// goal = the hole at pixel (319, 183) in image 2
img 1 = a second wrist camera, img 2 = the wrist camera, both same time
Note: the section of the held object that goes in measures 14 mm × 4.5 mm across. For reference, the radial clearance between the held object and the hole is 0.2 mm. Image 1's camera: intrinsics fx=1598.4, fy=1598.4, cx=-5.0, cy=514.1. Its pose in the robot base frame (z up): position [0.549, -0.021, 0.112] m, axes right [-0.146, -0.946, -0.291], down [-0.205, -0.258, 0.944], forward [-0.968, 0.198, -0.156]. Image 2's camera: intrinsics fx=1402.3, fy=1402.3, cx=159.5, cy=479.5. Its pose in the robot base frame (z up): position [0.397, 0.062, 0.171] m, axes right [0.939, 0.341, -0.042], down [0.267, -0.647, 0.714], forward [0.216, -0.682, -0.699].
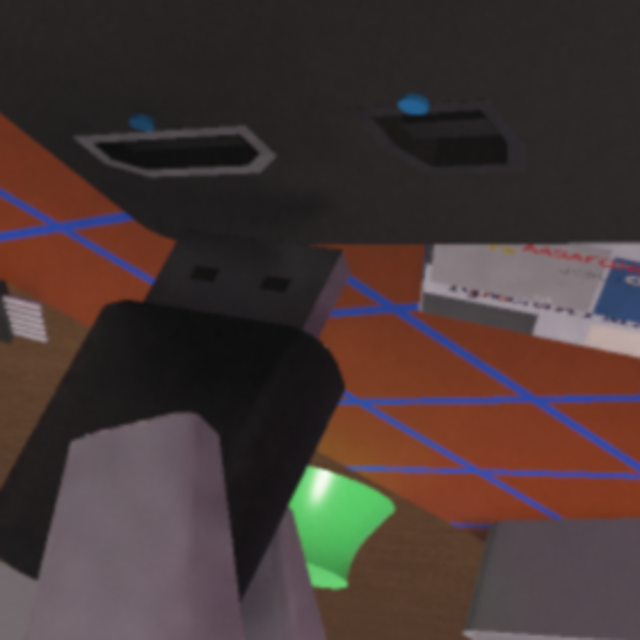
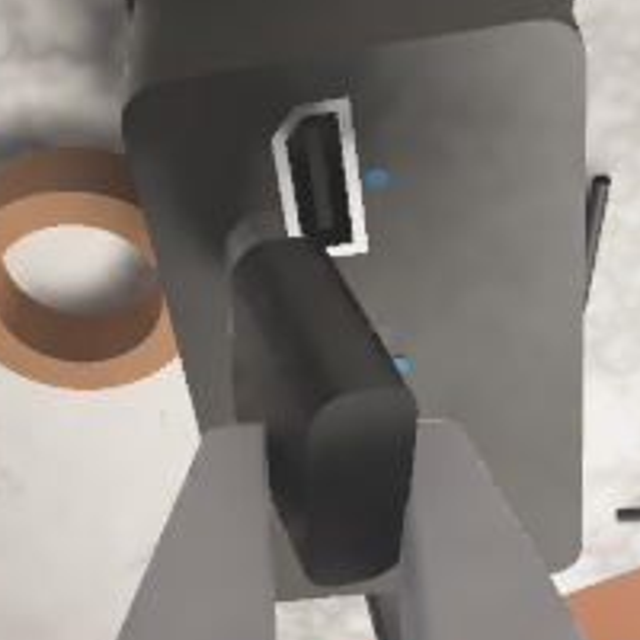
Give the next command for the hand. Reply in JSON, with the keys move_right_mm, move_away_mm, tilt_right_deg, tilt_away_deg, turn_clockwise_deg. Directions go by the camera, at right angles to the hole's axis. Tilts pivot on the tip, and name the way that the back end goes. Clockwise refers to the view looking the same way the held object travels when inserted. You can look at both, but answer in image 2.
{"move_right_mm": 6.8, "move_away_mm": -6.4, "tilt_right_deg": -16, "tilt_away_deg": 3, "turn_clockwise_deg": -9}

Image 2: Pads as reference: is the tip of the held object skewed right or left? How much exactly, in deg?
left, 13.5°

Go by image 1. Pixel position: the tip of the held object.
(269, 255)

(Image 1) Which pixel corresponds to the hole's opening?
(180, 153)

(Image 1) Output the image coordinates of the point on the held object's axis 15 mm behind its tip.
(189, 406)

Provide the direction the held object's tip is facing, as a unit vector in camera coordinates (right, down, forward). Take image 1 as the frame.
[0.46, -0.82, 0.35]

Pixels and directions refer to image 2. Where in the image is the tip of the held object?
(248, 278)

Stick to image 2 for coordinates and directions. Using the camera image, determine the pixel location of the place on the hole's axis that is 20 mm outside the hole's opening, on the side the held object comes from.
(328, 322)

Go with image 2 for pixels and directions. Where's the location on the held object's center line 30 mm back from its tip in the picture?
(356, 488)

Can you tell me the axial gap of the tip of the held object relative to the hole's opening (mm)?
5.3 mm

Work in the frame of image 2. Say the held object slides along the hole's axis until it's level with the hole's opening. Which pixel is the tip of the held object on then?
(248, 244)

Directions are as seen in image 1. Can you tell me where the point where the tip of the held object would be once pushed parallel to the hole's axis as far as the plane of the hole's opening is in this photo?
(286, 194)

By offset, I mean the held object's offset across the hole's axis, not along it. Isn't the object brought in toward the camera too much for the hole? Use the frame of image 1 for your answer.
No

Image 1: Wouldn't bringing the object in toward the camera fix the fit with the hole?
Yes

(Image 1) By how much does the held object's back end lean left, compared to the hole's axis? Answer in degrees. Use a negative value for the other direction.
+10.5

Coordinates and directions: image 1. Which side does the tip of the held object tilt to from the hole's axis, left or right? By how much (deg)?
right, 10.5°
